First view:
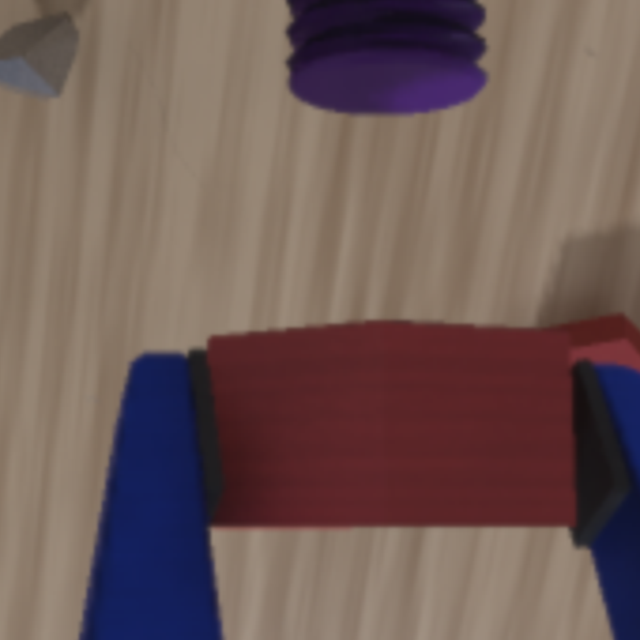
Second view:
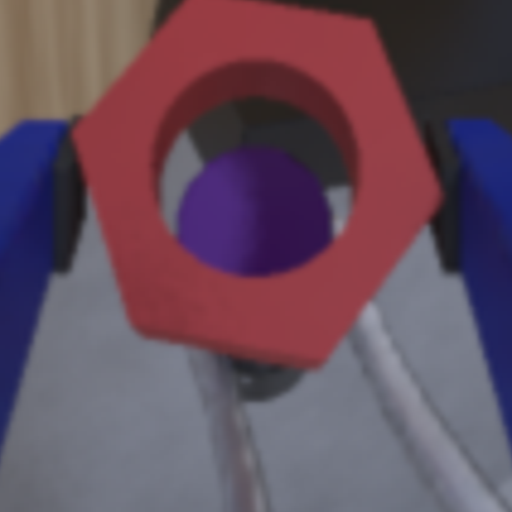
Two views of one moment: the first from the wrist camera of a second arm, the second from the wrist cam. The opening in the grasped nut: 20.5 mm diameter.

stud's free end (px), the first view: [387, 90]
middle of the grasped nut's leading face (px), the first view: [390, 345]
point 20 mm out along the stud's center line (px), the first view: [389, 294]
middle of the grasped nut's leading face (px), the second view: [255, 192]
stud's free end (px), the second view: [255, 226]
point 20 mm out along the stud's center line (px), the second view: [255, 200]
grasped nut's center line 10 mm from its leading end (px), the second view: [255, 176]
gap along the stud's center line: 24.9 mm
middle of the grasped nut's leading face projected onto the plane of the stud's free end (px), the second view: [255, 226]
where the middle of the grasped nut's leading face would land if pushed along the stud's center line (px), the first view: [387, 90]
